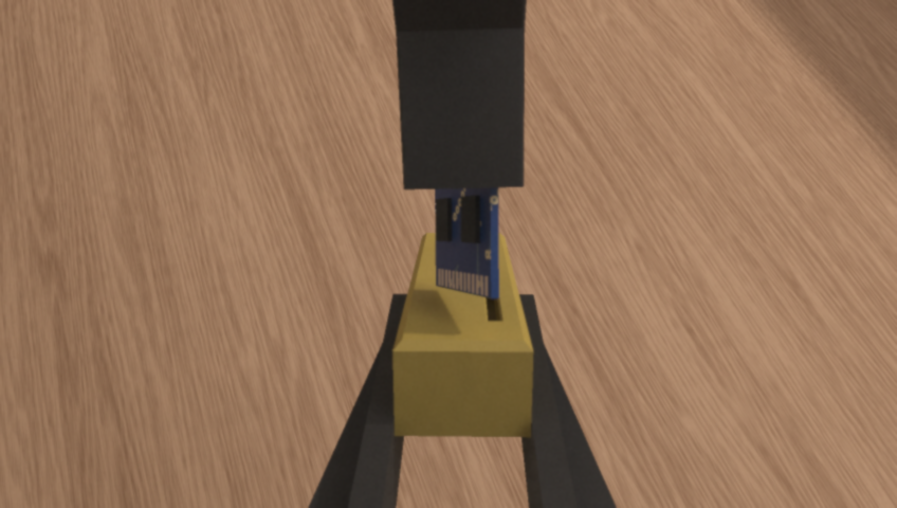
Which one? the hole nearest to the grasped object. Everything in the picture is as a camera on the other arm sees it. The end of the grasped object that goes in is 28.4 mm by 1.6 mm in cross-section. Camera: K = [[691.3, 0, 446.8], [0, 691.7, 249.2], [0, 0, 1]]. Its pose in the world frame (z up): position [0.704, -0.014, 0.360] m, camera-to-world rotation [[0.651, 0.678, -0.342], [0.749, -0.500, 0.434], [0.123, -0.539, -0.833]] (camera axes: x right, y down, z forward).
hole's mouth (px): (491, 296)
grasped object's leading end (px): (464, 291)
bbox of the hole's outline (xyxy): [483, 277, 500, 320]
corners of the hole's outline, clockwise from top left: (483, 277), (494, 277), (500, 320), (488, 320)
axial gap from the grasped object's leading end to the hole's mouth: 3.8 mm
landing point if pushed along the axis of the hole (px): (464, 310)
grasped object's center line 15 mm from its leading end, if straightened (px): (464, 218)

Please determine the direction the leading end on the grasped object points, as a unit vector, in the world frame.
[0.67, -0.48, -0.57]

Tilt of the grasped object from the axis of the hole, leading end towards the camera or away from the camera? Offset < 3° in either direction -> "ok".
towards

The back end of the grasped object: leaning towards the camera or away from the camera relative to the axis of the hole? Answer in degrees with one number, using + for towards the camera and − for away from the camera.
-12

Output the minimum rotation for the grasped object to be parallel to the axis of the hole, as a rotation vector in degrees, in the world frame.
[8, 9, 1]

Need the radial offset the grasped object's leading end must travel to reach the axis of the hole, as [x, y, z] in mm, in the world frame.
[-0.4, 9.1, -5.0]

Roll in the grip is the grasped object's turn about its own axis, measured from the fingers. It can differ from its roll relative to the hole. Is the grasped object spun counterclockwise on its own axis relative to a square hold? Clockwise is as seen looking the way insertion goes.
yes

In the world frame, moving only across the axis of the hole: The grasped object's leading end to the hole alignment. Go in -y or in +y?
+y

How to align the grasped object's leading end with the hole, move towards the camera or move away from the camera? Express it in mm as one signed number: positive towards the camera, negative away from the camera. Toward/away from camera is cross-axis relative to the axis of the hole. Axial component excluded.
-8.8

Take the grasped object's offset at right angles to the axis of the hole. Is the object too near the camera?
Yes

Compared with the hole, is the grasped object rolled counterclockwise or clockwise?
counterclockwise
